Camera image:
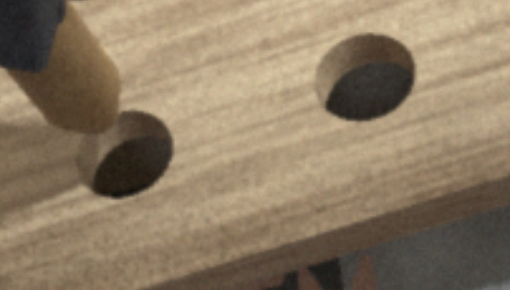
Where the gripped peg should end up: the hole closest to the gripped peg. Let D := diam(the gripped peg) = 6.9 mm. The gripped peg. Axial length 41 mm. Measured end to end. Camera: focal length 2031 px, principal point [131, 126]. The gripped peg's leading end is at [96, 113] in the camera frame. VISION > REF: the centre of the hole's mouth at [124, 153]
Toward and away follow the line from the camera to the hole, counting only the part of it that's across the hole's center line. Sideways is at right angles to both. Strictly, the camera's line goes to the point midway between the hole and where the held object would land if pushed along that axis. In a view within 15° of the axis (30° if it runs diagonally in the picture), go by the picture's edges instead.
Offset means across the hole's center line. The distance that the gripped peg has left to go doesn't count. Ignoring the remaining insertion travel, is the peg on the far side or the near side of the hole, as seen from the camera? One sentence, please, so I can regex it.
It is on the far side.
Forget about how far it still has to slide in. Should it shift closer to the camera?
Yes
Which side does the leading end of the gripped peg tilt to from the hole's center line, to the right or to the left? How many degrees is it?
3° right
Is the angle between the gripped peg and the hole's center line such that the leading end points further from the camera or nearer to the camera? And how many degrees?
4° further
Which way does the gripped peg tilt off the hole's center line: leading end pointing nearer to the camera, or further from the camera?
further
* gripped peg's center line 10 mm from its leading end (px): [53, 57]
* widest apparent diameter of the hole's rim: 101 px
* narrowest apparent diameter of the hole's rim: 83 px
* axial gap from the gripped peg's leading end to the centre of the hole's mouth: 4 mm
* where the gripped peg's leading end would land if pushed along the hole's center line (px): [110, 136]
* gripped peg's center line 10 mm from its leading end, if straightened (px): [56, 46]
